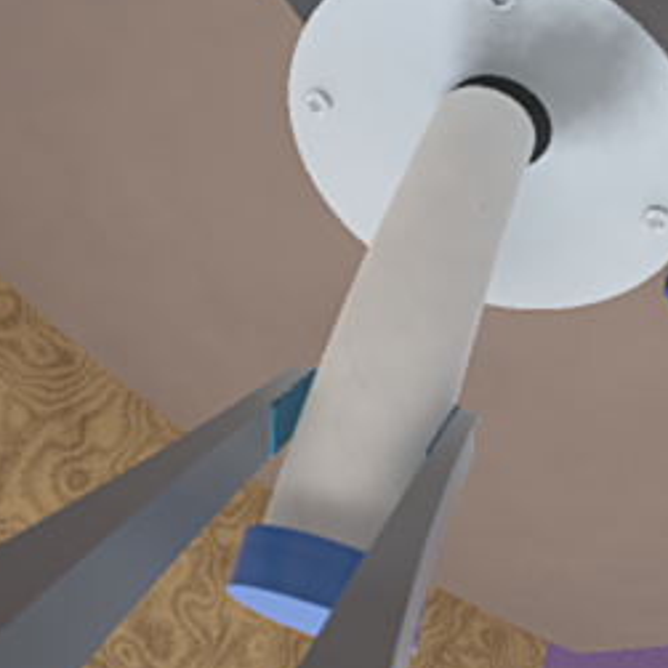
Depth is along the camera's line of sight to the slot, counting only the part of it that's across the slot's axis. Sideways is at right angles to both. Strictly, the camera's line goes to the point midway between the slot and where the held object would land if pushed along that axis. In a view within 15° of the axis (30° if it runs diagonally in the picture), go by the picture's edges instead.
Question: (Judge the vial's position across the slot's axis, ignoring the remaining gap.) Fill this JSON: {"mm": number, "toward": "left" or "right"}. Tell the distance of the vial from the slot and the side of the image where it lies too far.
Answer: {"mm": 2, "toward": "left"}
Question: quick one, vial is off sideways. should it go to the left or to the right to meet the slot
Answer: to the right
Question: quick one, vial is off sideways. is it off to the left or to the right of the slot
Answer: to the left
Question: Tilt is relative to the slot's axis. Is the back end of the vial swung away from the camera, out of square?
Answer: Yes
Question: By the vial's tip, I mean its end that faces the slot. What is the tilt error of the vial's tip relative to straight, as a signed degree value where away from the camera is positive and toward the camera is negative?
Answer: -2.5°
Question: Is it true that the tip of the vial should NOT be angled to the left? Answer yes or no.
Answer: yes
